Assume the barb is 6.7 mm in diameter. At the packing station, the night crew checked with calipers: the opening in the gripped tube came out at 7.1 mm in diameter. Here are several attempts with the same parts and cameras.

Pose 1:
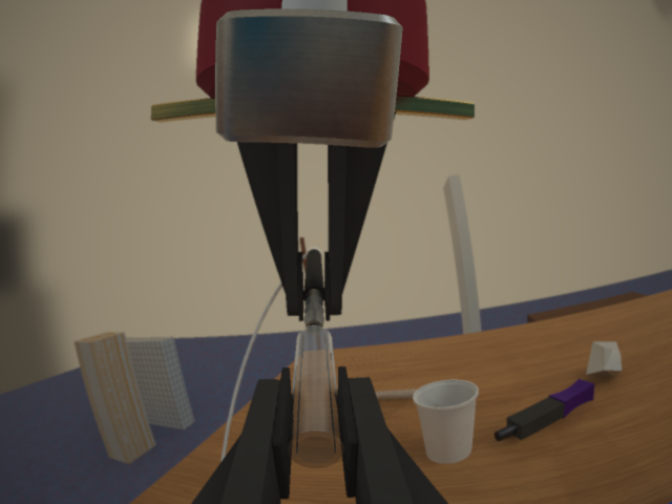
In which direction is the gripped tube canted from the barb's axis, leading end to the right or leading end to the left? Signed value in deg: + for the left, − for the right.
0
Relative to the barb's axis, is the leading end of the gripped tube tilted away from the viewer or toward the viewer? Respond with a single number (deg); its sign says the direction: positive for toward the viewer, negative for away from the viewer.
0
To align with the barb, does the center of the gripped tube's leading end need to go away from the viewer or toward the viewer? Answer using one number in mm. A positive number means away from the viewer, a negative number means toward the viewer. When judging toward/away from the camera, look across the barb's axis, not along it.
0.0
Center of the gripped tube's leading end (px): (314, 340)
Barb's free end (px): (314, 327)
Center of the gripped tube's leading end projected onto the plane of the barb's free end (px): (314, 327)
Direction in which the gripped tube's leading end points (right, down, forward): [-0.06, -0.22, 0.97]

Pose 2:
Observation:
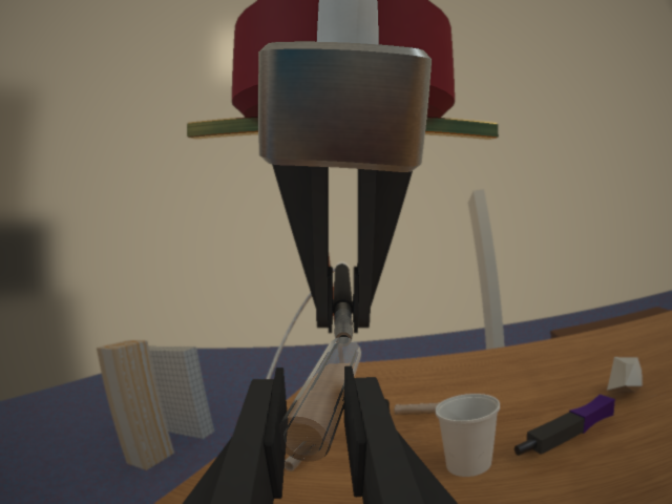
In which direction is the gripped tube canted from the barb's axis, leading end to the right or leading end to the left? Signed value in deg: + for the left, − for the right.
-10
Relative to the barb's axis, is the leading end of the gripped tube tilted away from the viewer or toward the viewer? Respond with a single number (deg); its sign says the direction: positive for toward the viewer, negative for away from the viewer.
-6
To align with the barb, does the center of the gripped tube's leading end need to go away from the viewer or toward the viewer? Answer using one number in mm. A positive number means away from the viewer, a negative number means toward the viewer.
1.4
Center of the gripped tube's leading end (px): (344, 352)
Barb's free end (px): (343, 339)
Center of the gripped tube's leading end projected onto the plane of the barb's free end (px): (343, 335)
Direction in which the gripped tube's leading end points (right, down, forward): [0.18, -0.08, 0.98]

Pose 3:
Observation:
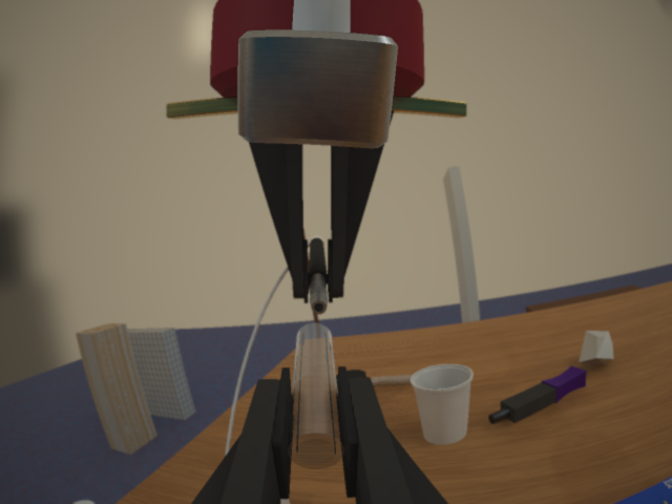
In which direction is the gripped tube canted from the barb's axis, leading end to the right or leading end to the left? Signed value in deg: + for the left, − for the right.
0
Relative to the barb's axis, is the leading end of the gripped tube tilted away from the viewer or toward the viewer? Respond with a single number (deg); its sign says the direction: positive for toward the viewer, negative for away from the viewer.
0
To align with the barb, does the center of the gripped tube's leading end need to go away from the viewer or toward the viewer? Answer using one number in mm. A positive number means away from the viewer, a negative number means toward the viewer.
-0.5
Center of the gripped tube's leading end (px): (314, 338)
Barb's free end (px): (319, 307)
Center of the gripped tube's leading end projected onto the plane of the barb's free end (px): (314, 308)
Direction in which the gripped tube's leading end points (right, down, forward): [-0.06, -0.25, 0.97]

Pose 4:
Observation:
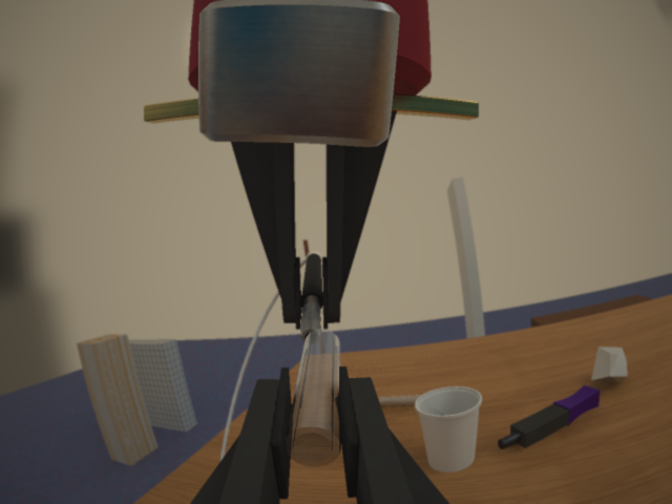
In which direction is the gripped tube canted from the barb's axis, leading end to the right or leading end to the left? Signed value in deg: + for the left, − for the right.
-3
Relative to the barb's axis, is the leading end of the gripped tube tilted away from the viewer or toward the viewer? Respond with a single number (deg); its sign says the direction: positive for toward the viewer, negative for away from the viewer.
-2
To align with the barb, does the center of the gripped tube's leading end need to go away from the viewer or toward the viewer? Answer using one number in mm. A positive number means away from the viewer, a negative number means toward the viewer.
-0.6
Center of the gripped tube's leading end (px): (322, 344)
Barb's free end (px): (310, 337)
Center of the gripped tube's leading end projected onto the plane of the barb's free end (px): (322, 339)
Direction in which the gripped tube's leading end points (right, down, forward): [0.00, -0.18, 0.98]

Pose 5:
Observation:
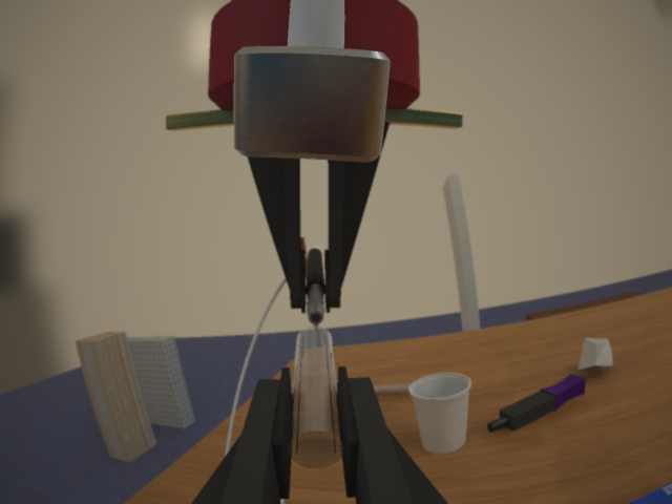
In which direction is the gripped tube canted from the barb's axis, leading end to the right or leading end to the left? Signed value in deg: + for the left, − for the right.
0
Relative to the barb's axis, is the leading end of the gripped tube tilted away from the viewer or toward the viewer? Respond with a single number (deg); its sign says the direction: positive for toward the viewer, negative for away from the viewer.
0
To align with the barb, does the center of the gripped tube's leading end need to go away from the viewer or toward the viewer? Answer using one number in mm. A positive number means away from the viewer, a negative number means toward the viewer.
2.1
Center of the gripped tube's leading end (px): (314, 340)
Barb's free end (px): (315, 317)
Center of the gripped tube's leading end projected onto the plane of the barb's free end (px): (314, 312)
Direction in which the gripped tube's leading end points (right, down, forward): [-0.06, -0.22, 0.97]

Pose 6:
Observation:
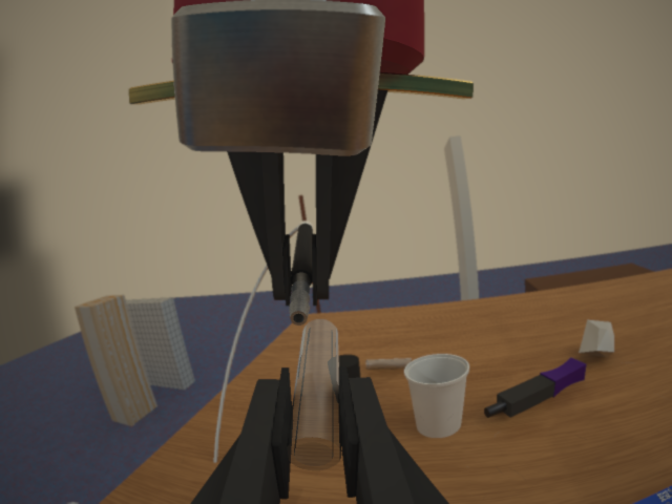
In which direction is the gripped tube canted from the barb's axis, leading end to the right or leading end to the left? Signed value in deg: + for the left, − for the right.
-3
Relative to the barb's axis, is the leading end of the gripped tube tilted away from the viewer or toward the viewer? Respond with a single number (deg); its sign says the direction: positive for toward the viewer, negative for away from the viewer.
-3
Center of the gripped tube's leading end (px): (320, 333)
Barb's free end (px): (298, 318)
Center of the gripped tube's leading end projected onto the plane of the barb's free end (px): (319, 318)
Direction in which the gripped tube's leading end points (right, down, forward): [-0.01, -0.29, 0.96]

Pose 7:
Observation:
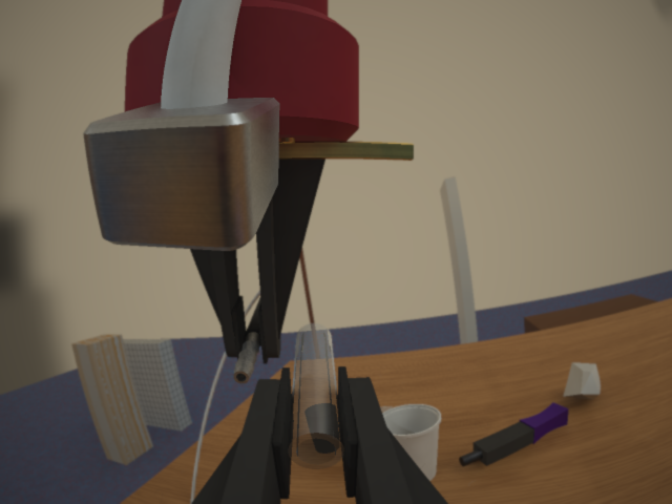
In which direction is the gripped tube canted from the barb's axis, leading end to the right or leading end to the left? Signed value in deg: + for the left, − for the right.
0
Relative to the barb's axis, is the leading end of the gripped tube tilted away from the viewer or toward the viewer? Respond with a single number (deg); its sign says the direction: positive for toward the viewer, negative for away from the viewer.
1
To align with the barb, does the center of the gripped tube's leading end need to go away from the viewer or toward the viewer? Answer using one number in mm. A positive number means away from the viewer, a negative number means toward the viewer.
23.0
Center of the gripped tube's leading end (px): (313, 338)
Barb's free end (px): (241, 377)
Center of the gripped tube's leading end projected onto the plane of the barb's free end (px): (313, 328)
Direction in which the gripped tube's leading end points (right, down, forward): [-0.06, -0.24, 0.97]

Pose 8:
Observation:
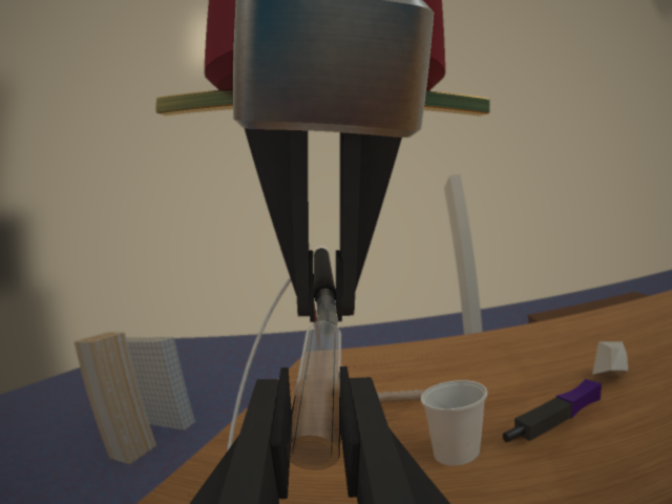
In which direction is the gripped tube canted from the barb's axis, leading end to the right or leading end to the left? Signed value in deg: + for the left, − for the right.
-5
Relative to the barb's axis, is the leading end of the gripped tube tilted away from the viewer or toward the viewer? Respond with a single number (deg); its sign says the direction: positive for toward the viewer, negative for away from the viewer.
3
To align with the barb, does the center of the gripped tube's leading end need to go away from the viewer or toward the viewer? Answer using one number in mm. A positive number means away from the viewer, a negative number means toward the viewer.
0.1
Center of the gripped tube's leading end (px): (323, 335)
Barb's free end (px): (328, 329)
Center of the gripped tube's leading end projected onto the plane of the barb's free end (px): (323, 329)
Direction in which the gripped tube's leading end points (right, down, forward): [0.02, -0.27, 0.96]
